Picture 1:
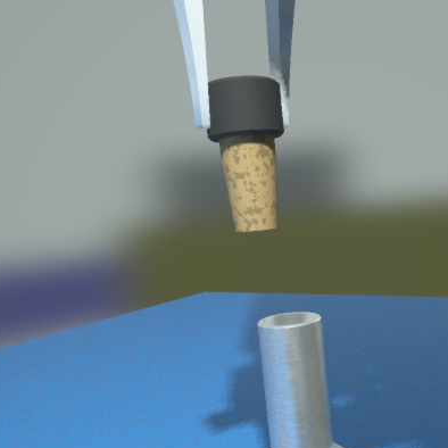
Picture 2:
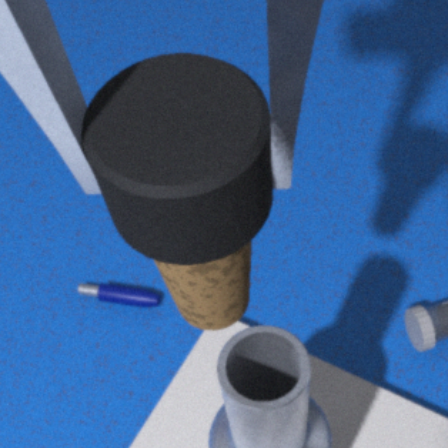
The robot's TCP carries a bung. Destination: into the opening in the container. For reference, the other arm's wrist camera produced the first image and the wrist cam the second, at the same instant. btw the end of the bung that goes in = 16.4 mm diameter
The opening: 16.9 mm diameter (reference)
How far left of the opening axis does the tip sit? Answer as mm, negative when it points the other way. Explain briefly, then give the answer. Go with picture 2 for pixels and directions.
Tip at [213, 298], opening at [263, 366]
Gap along the axis ≈ 30.0 mm
Pushed straight in, it lands at [227, 366]
Its miss has a component of 36.0 px left
Scale that way ≈ 4.55 px/mm
Offset = 36.0 / 4.55 = 7.9 mm
Answer: 7.9

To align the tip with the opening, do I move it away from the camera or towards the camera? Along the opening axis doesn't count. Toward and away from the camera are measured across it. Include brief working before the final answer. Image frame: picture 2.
Picture 2: tip at [213, 298], opening at [263, 366]
Picture 1: tip at [256, 229], opening at [289, 319]
Let g be the gap along the axis, d the offset away from picture 2's camera, and s the offset to the right in picture 2
s ≈ -7.9 mm
In picture 2 it looks 12.9 mm out along the axis: 0.41 g + 0.91 d + 0.06 s = 12.9
In picture 1 it looks 28.6 mm out along the axis: 0.98 g + 0.18 d + 0.12 s = 28.6
Solving: g = 29.9 mm, d = 1.2 mm
Answer: Towards

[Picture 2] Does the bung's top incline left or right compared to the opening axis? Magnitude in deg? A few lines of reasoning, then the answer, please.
Tip at [213, 298]
30 mm back along its center line: [190, 189]
If it were straight, that would be at [190, 189]
The difference has a component of 0.7 px left
At about 7.24 px/mm, that's 0.7 / 7.24 = 0.1 mm
Its top leans asin(0.1 / 30) = 0° that way
Answer: 0 deg

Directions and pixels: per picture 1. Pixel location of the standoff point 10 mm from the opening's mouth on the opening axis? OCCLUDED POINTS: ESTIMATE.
[286, 288]

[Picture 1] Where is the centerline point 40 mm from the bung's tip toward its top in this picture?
[242, 96]

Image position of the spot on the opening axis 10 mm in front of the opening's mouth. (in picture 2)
[262, 346]

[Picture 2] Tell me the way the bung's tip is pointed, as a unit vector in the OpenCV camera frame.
[0.04, 0.41, 0.91]

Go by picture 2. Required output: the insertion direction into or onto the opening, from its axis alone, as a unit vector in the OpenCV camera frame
[0.03, 0.41, 0.91]

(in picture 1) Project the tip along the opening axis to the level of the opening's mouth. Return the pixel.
[266, 323]
